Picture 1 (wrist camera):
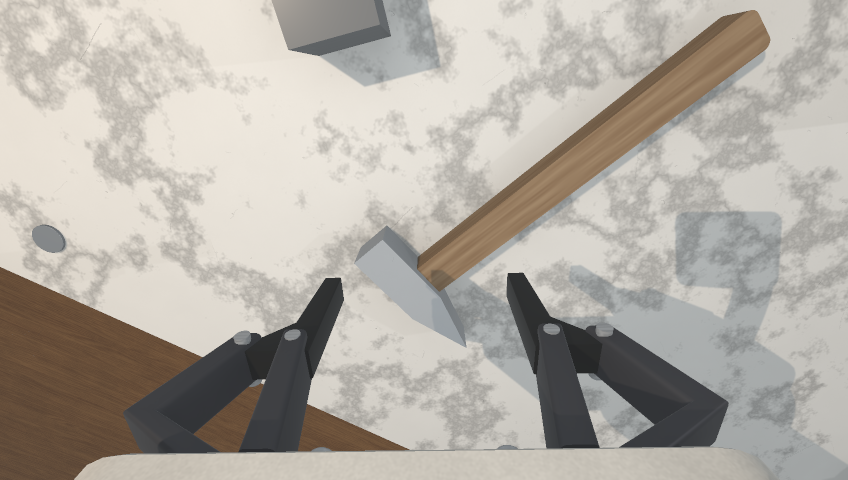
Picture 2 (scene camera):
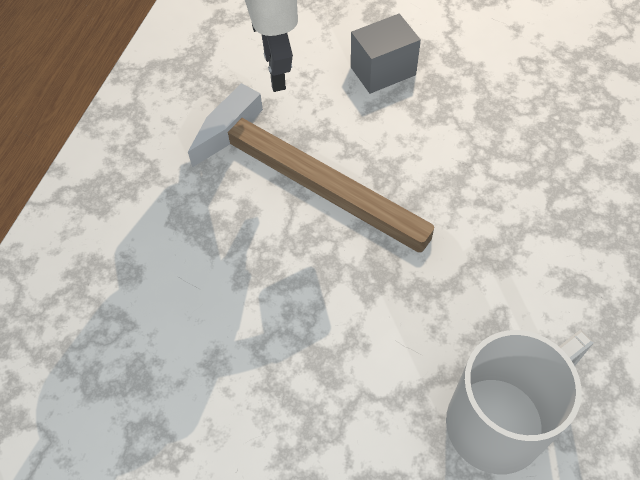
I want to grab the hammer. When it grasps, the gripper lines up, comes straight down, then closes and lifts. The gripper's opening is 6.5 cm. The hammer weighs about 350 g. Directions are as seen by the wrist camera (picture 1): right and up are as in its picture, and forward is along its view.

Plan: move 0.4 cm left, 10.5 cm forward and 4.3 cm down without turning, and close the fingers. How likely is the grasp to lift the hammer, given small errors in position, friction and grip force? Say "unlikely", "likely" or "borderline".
borderline

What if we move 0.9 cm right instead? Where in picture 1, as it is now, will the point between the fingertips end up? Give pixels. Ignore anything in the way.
[446, 287]

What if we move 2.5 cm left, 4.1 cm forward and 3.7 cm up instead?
[374, 204]

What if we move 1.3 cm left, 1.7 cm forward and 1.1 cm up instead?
[395, 257]

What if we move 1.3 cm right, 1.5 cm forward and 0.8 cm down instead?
[453, 301]
